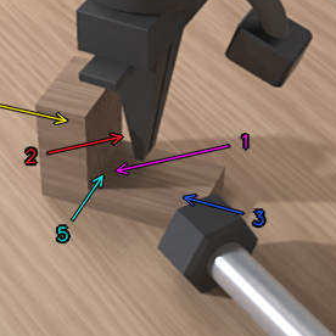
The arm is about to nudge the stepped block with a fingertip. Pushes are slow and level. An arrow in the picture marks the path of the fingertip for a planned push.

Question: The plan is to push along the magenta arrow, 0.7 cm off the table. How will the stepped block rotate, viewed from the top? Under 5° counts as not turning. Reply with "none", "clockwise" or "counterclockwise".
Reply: clockwise
